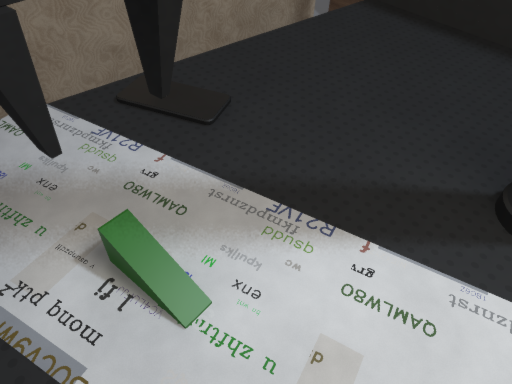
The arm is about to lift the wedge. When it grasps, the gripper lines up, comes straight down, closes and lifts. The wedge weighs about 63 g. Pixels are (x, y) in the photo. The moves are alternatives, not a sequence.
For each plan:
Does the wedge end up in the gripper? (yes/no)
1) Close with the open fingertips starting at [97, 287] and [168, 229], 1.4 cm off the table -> yes
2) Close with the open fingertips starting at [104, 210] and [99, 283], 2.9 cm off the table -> no
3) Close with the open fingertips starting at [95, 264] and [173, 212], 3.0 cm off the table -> yes
